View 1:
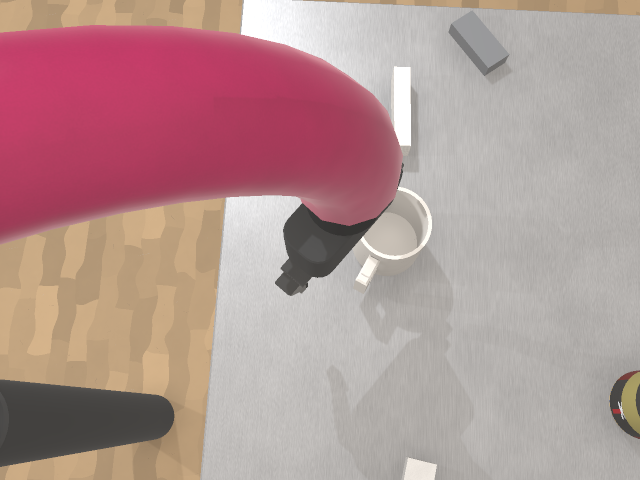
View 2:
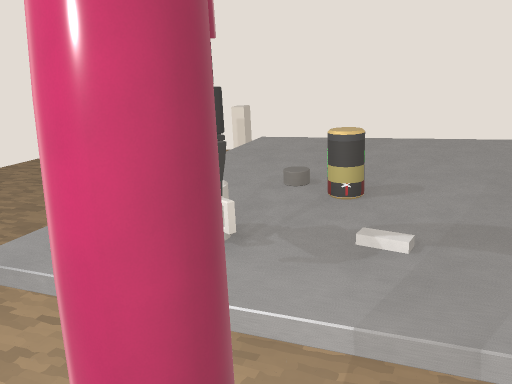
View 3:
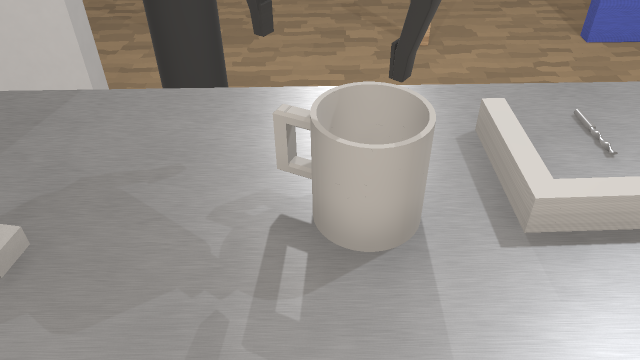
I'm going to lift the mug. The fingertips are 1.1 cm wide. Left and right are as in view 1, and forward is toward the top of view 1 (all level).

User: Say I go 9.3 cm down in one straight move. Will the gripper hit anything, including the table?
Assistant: Yes.
